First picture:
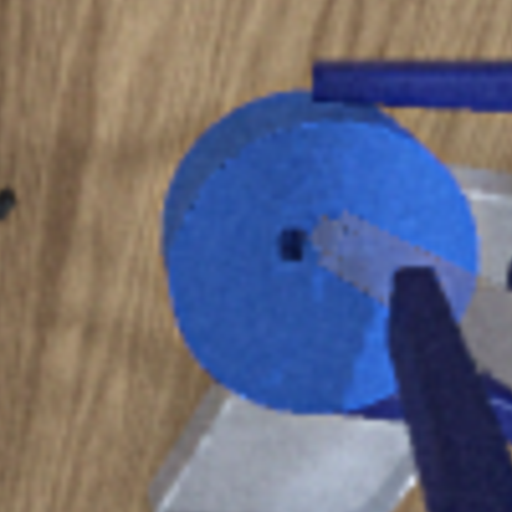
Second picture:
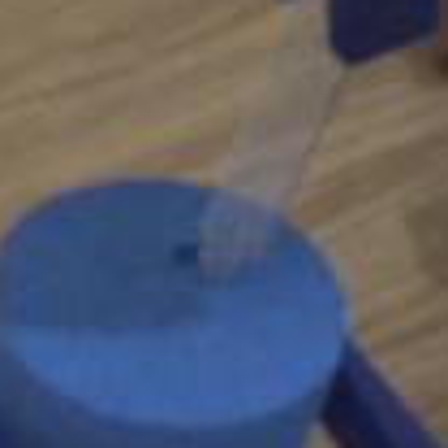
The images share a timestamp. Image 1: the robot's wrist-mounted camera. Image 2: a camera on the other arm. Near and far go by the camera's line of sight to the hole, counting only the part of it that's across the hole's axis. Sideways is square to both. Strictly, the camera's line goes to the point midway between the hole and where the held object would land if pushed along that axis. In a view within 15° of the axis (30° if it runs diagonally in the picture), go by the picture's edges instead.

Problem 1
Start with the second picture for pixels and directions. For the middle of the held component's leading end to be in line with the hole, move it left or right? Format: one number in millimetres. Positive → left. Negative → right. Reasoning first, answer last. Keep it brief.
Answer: Leading end at (216, 270), hole at (190, 253)
Gap along the axis ≈ 0.6 mm
Pushed straight in, it lands at (215, 274)
Its miss has a component of 28.4 px right
Scale that way ≈ 9.12 px/mm
Offset = 28.4 / 9.12 = 3.1 mm
Final answer: 3.1

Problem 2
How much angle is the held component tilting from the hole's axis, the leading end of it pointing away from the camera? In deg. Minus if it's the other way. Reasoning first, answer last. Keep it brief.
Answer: If it were straight, the held component would be seen about 51° from end-on
It's seen about 46° from end-on
Its tail end leans 51 - 46 = 5° toward the camera, so its leading end points away from the camera
Final answer: 5

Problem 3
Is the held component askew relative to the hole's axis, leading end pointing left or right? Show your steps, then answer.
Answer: Leading end at (216, 270)
30 mm back along its center line: (317, 47)
If it were straight, that would be at (264, 17)
The difference has a component of 55.8 px right
At about 10.78 px/mm, that's 55.8 / 10.78 = 5.2 mm
Its tail end leans asin(5.2 / 30) = 10° that way, so its leading end points left
Final answer: Left

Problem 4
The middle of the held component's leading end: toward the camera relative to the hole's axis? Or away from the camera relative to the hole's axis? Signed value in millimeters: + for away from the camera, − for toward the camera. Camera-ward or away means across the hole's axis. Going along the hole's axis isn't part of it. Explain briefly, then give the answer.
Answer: The second picture: leading end at (216, 270), hole at (190, 253)
The first picture: leading end at (324, 232), hole at (292, 244)
Let g be the gap along the axis, d the offset away from the second picture's camera, and s the offset to the right in the second picture
s ≈ 3.1 mm
In the second picture it looks -1.2 mm out along the axis: 0.78 g + 0.63 d - 0.01 s = -1.2
In the first picture it looks 0.6 mm out along the axis: 0.35 g - 0.78 d - 0.52 s = 0.6
Solving: g = 0.6 mm, d = -2.6 mm
Final answer: -2.6

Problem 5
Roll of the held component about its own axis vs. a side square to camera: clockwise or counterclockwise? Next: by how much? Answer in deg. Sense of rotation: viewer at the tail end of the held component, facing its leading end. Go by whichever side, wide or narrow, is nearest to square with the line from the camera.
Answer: Unclear from this view: somewhere between 23° clockwise and 20° counterclockwise. A closer look or another angle would help.
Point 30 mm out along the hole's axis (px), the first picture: (339, 336)
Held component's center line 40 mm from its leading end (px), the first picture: (471, 313)
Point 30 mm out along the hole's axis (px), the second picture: (233, 5)
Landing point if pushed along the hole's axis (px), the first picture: (323, 231)
